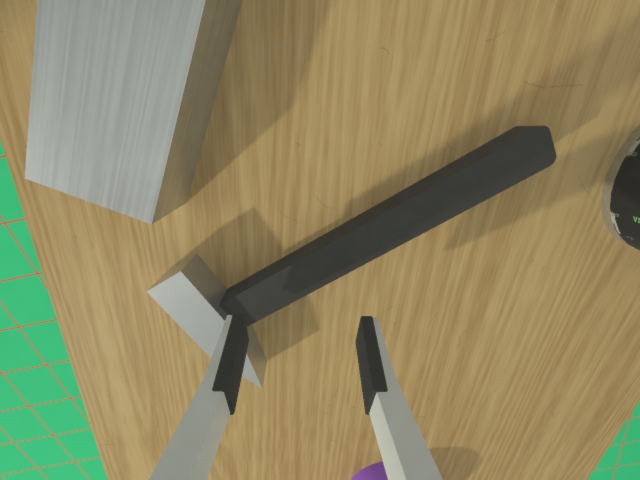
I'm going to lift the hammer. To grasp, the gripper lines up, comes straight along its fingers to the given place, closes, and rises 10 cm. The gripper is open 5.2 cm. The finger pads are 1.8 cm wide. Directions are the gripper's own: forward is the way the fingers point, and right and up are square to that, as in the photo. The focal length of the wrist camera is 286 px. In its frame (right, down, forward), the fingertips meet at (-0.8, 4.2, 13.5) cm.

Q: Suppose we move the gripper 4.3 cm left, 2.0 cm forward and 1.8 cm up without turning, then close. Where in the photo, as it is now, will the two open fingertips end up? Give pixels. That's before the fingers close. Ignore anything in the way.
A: (159, 266) and (268, 269)

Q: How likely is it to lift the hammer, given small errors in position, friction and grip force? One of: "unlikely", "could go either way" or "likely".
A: unlikely

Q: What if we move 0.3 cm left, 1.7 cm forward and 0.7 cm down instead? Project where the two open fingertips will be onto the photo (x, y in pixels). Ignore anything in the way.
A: (248, 308) and (345, 310)

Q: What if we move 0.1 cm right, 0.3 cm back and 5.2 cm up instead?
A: (233, 242) and (379, 246)
